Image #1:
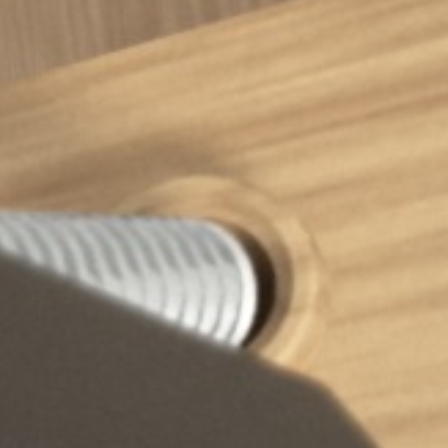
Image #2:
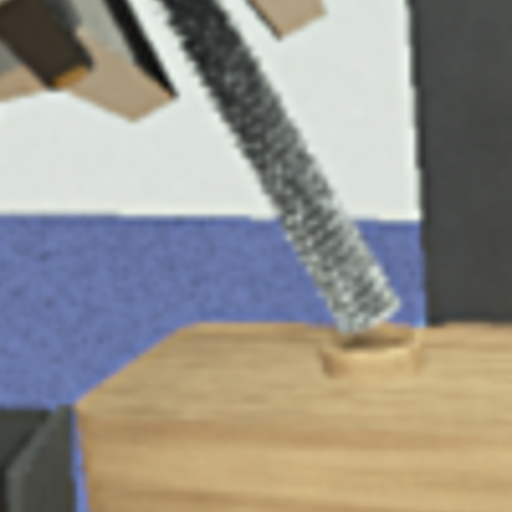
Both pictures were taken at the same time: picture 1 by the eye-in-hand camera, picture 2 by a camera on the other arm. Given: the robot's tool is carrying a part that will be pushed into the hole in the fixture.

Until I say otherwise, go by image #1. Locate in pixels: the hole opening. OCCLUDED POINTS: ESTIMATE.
(190,285)

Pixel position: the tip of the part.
(192,293)

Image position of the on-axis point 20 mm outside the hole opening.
(100,196)

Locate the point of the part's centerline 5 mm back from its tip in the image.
(144,293)

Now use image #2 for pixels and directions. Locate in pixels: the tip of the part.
(371,318)

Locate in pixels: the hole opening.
(372,338)

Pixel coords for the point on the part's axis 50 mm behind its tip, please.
(198,19)

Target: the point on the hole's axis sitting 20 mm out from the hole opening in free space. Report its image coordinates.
(362,207)

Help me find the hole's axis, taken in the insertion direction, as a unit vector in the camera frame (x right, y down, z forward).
[0.07, 0.95, 0.31]

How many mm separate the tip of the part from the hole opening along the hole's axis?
4 mm

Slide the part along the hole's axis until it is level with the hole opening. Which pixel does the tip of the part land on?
(373,341)

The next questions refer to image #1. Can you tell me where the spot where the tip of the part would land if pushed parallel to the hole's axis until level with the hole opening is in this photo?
(206,307)

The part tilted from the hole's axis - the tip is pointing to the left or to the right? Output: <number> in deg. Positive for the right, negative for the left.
22

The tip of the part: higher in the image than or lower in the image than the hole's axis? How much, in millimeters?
lower, 2 mm

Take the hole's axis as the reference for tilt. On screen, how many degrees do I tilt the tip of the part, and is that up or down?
10°, down

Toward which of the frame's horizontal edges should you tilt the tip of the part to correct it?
Toward the bottom edge

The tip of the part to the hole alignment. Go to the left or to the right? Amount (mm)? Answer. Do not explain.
left, 1 mm

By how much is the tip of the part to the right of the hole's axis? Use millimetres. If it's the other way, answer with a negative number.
1

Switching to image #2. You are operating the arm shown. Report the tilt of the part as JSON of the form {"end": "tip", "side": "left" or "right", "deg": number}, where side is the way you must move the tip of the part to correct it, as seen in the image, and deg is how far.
{"end": "tip", "side": "left", "deg": 25}

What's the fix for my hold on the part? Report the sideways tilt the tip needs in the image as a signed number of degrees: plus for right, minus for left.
-25°
